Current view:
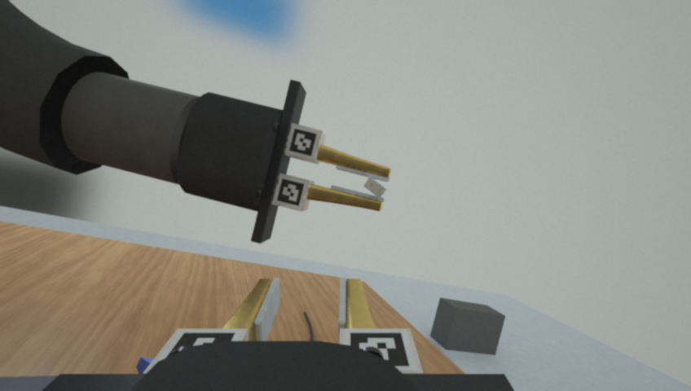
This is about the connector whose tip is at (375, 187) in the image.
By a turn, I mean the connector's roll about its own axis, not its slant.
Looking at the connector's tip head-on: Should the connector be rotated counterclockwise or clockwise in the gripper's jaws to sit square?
Counterclockwise
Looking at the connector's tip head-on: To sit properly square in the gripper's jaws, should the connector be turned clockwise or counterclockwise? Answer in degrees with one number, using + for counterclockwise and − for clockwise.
22
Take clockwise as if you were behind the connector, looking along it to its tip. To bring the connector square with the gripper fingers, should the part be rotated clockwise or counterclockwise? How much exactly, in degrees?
22 degrees clockwise
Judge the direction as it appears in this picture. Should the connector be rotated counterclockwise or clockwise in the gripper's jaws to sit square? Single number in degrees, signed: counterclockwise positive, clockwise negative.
22
